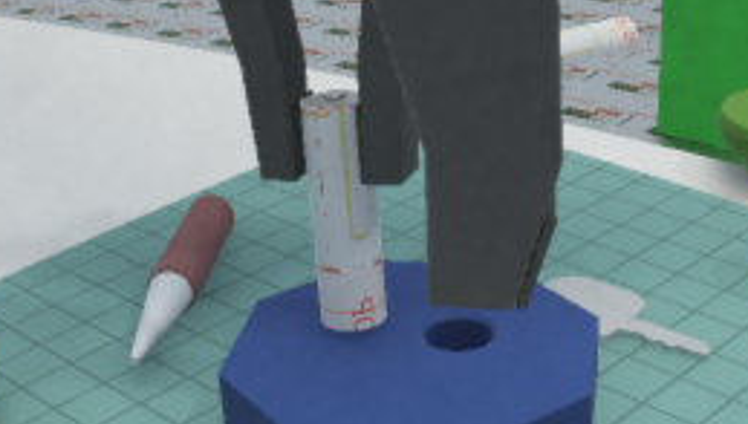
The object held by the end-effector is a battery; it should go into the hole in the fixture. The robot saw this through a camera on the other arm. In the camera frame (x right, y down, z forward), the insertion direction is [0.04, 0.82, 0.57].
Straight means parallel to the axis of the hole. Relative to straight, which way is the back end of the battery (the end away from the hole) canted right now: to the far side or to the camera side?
Far side
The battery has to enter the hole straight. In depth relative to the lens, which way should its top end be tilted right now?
Toward the lens
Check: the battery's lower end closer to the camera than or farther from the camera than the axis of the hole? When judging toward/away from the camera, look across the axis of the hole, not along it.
farther
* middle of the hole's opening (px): (458, 331)
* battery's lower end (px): (354, 318)
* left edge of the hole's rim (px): (424, 333)
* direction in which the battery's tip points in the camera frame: [0.07, 0.86, 0.50]
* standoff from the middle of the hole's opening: 1.5 mm
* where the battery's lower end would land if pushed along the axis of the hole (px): (354, 324)
